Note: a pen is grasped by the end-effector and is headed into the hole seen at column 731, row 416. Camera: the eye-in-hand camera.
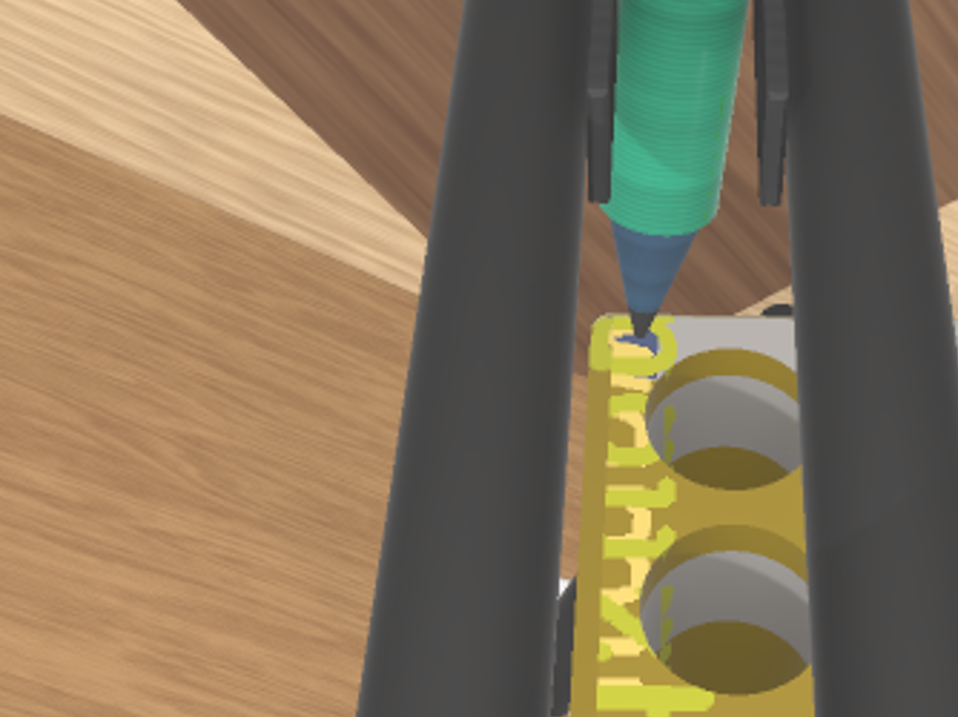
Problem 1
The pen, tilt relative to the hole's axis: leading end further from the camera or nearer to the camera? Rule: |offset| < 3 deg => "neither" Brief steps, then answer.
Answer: If it were straight, the pen would be seen about 40° from end-on
It's seen about 50° from end-on
Its rear end leans 50 - 40 = 10° further from the camera, so its leading end points nearer to the camera
=> nearer
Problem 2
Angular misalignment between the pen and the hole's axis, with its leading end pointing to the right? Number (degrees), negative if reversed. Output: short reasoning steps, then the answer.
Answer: Leading end at (639, 334)
20 mm back along its center line: (665, 142)
If it were straight, that would be at (640, 169)
The difference has a component of 22.4 px to the right
At about 12.58 px/mm, that's 22.4 / 12.58 = 1.8 mm
Its rear end leans asin(1.8 / 20) = 5° that way, so its leading end points to the left
=> -5
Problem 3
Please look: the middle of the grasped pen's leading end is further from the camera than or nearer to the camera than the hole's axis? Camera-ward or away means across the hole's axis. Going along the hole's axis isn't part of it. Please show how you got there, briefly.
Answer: Leading end at (639, 334), hole at (731, 416)
Gap along the axis ≈ 23.0 mm
Pushed straight in, it lands at (638, 493)
Its miss has a component of 80.0 px nearer to the camera
Scale that way ≈ 8.61 px/mm
Offset = 80.0 / 8.61 = 9.3 mm
=> nearer
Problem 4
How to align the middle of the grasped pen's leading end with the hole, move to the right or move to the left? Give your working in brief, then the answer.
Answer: Leading end at (639, 334), hole at (731, 416)
Gap along the axis ≈ 23.0 mm
Pushed straight in, it lands at (638, 493)
Its miss has a component of 90.4 px to the left
Scale that way ≈ 10.42 px/mm
Offset = 90.4 / 10.42 = 8.7 mm
=> right
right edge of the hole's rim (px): (819, 419)
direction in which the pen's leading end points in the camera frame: [-0.12, 0.86, 0.50]
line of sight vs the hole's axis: 38 deg
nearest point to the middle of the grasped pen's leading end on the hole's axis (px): (741, 257)
